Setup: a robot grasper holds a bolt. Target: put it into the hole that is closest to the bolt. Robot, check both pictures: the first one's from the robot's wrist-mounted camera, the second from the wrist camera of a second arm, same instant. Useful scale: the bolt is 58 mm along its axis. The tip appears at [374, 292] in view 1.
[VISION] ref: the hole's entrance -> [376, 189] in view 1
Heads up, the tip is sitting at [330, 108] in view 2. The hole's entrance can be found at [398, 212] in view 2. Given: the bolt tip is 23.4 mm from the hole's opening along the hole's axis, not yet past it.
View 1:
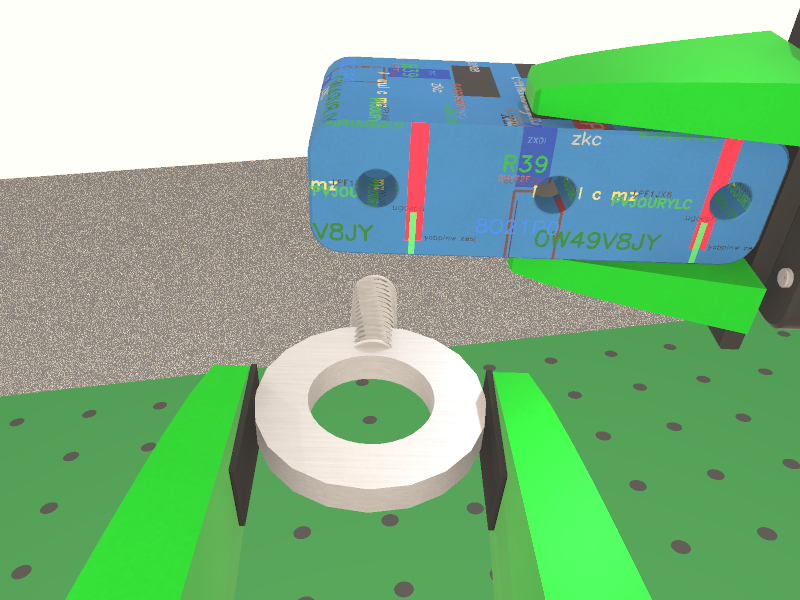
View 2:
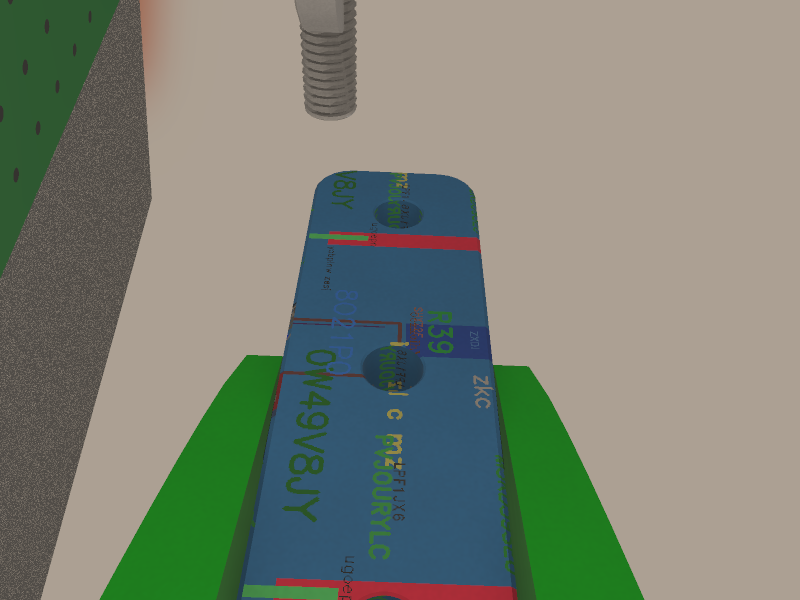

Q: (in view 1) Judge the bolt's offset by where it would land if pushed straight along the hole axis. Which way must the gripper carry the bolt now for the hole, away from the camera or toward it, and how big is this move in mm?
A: Toward the camera, 13.7 mm.
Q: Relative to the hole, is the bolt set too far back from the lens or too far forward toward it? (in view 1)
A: Too far back from the lens, 13.7 mm.
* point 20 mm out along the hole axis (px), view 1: [375, 231]
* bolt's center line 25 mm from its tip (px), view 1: [372, 365]
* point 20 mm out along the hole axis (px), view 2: [402, 128]
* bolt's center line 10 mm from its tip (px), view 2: [329, 57]
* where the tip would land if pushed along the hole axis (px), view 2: [333, 210]
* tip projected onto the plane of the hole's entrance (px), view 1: [376, 238]
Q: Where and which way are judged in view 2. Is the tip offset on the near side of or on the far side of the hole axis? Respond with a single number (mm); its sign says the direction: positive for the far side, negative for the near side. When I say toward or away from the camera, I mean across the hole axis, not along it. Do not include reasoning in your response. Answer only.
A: 0.5
